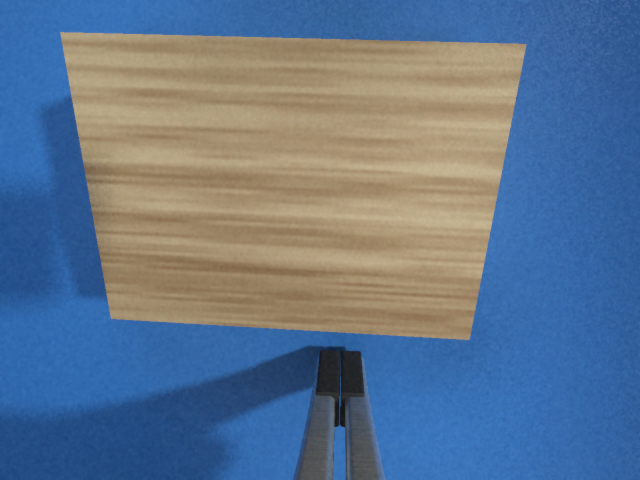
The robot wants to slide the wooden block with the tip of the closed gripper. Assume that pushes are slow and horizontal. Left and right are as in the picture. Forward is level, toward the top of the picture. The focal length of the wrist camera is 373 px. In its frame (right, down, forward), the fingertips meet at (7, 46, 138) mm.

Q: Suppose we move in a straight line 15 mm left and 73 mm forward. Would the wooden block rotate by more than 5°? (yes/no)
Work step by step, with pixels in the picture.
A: The push goes from (340, 365) to (295, 165).
In the picture, it goes mostly up.
The center of mass is at (297, 185). Projected to the push's height, it's at (302, 175).
The push's line passes through the center of mass.
Pushing up, through the center of mass, slides it with almost no turn.
Answer: no
